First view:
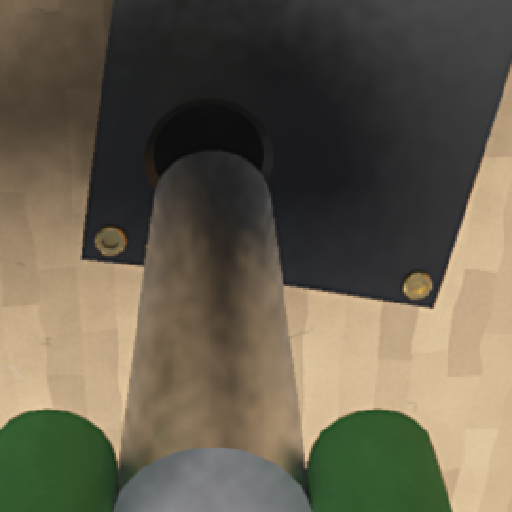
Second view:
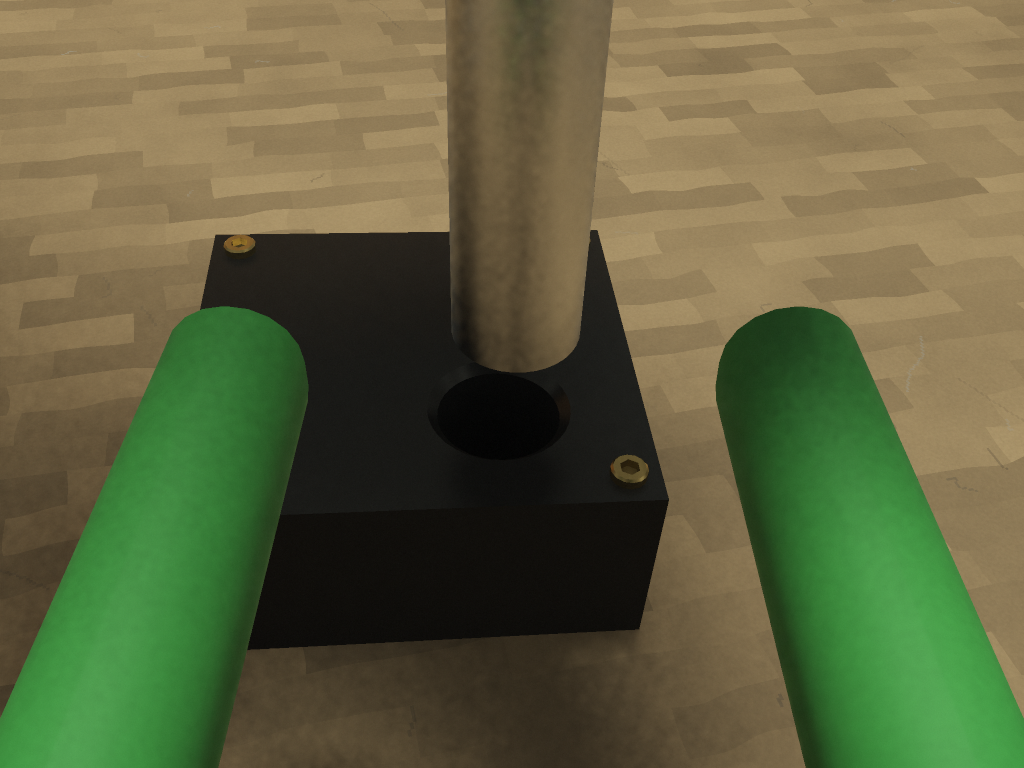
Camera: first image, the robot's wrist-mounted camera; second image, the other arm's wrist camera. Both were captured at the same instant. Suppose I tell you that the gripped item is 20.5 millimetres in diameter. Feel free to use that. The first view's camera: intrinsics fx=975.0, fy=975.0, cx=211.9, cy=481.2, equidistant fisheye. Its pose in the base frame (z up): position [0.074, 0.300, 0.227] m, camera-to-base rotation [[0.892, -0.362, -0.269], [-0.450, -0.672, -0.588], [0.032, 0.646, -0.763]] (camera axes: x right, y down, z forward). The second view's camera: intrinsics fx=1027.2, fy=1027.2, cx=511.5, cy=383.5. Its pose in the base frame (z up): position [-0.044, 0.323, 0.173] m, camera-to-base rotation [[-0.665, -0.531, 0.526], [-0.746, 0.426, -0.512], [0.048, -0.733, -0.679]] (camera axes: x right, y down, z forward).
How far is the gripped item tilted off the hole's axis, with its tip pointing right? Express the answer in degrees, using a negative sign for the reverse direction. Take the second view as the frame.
1.1
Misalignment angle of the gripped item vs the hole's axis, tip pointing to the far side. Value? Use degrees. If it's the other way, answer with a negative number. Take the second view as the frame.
2.2
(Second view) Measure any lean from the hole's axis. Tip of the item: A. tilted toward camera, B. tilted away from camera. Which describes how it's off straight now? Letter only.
B
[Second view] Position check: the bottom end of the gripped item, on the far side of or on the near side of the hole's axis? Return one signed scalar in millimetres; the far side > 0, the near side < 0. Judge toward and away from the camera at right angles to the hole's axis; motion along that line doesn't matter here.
0.7
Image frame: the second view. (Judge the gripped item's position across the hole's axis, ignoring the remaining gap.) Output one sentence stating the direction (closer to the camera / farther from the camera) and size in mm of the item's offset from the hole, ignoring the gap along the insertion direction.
The item is 0.7 mm farther from the camera.
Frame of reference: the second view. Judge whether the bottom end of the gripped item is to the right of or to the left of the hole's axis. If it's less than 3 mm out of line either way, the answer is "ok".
ok
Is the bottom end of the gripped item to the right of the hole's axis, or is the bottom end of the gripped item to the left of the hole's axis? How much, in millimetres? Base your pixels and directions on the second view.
2.0 mm right
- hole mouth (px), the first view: (208, 158)
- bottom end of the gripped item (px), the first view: (212, 205)
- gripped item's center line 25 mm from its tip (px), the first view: (212, 267)
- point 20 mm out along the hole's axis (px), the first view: (212, 200)
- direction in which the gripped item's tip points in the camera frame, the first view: [0.00, -0.62, 0.78]
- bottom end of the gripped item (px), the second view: (515, 327)
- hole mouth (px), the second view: (499, 407)
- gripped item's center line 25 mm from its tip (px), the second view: (521, 196)
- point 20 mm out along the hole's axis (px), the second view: (503, 316)
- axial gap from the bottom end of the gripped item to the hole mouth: 17.2 mm
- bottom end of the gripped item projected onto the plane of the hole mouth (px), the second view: (510, 405)
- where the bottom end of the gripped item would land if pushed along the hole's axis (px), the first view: (209, 168)
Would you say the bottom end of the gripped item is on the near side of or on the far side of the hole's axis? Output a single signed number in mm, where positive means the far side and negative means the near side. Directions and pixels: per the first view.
2.1
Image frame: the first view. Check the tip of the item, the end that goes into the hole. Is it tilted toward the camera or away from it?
Away from it
